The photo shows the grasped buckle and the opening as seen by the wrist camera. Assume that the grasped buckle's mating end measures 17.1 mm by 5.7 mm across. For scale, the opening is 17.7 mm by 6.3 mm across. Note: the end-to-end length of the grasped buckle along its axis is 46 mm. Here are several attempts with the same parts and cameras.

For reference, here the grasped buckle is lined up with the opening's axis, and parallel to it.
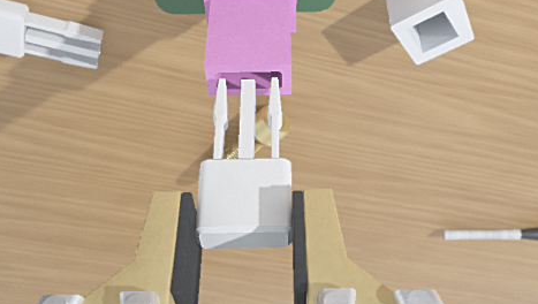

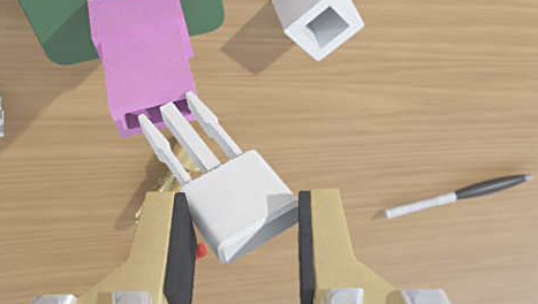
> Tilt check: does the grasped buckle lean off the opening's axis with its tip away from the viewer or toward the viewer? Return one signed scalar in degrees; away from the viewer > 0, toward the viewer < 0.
3
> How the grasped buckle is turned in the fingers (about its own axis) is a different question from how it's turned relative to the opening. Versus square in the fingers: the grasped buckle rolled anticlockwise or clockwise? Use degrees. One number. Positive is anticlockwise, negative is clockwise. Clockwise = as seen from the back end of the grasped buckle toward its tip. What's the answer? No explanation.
2
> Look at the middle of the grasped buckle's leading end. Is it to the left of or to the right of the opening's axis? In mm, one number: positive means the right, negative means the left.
2.5
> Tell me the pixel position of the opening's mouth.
(157, 114)
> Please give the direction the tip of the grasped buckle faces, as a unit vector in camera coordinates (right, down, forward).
[-0.55, -0.62, 0.55]

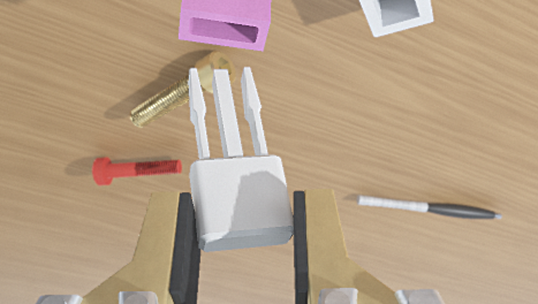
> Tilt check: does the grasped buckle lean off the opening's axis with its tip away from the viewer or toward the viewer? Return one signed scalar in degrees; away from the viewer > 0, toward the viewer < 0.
-1
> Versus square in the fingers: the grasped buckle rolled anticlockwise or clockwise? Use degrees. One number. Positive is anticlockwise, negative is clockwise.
-12
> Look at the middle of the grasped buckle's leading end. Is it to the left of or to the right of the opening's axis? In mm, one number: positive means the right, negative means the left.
-0.2
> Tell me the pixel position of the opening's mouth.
(223, 30)
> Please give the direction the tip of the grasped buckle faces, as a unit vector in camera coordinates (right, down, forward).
[-0.18, -0.85, 0.49]

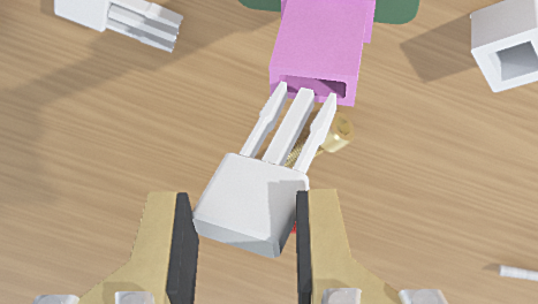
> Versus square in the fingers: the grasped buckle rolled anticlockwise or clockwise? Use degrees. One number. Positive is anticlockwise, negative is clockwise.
3
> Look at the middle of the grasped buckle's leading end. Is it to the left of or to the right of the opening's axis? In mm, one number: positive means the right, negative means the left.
-0.5
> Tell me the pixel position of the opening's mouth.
(312, 86)
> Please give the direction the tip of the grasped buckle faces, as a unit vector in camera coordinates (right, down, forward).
[0.38, -0.73, 0.57]

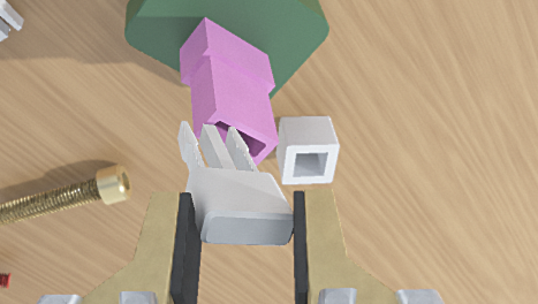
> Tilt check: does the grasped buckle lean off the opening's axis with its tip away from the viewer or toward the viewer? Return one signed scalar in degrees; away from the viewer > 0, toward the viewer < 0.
11
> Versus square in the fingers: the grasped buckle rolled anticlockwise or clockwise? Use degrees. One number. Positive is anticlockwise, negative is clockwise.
-17
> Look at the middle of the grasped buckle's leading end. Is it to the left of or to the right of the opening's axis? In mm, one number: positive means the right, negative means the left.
-8.4
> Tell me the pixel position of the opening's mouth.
(237, 139)
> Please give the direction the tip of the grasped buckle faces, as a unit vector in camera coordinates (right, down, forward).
[-0.30, -0.49, 0.82]

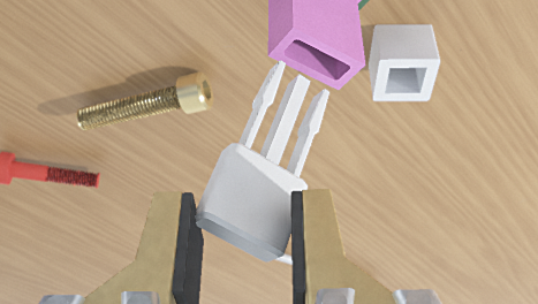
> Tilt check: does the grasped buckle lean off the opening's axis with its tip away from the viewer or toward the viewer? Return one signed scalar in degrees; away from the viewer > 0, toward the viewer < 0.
-4
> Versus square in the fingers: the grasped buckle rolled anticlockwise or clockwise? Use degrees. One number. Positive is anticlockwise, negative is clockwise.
-31
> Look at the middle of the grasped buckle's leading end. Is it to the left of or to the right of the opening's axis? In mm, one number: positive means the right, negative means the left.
-4.7
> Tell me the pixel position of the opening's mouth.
(317, 60)
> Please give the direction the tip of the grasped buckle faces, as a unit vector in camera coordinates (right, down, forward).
[0.31, -0.81, 0.49]

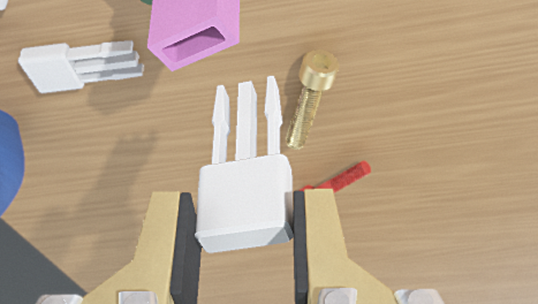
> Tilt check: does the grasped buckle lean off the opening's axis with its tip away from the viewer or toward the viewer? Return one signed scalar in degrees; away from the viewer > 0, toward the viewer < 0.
4
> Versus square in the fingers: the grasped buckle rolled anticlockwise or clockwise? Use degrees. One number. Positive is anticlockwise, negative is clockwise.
13
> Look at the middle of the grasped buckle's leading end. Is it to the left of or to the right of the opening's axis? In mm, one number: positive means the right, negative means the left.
15.0
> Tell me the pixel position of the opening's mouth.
(193, 44)
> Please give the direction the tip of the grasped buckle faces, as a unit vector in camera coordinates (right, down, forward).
[-0.01, -0.78, 0.63]

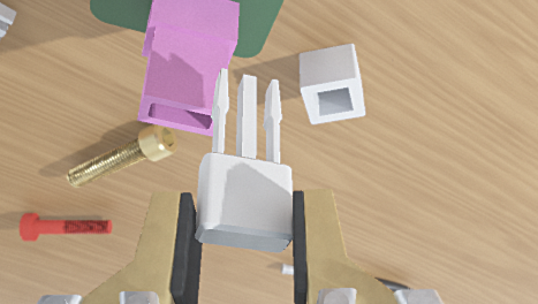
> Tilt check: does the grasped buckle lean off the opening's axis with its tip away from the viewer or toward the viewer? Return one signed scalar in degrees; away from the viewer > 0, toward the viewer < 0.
-2
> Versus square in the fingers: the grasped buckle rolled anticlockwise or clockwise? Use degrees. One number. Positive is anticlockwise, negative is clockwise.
-20
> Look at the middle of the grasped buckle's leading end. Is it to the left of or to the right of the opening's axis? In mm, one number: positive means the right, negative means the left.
17.0
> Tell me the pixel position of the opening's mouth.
(180, 116)
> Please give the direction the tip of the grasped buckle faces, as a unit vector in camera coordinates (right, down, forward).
[-0.02, -0.82, 0.57]
